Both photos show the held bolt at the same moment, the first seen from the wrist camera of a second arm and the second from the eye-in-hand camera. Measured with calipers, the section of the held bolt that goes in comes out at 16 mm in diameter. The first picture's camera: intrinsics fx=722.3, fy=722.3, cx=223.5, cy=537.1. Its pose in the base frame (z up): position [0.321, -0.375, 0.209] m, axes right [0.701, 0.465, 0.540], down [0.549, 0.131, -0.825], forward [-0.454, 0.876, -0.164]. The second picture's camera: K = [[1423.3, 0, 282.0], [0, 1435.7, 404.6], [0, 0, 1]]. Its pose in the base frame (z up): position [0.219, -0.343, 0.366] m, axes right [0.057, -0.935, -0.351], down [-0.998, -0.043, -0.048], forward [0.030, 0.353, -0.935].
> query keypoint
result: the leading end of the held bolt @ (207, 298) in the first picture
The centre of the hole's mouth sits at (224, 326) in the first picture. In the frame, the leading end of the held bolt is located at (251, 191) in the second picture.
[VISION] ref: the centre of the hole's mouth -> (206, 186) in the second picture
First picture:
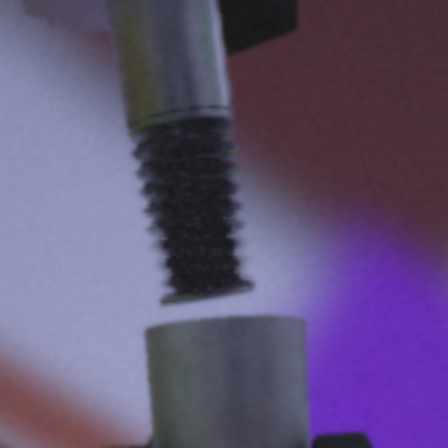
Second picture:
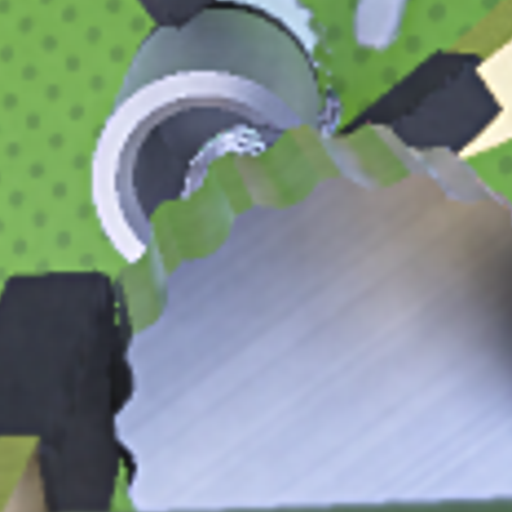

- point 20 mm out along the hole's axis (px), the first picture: (216, 195)
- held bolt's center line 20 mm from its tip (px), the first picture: (185, 156)
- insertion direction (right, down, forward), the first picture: [0.06, 0.98, 0.18]
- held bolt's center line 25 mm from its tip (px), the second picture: (292, 273)
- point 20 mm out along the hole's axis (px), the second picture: (194, 253)
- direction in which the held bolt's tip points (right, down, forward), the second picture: [-0.18, -0.44, 0.88]
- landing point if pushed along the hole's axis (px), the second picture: (252, 179)
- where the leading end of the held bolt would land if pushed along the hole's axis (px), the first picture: (209, 323)

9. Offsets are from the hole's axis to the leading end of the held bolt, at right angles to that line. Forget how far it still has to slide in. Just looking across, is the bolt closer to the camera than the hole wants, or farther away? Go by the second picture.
closer

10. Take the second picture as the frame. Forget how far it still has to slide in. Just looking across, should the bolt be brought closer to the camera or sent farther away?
farther away

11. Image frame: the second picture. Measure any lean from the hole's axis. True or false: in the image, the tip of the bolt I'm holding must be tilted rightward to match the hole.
True

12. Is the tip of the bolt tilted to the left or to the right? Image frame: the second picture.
The tip is tilted to the left.

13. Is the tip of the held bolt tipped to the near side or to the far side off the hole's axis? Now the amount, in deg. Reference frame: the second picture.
3 degrees to the far side

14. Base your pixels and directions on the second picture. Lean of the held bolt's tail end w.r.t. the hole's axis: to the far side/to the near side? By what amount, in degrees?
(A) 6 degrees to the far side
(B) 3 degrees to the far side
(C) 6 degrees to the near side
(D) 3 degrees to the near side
D
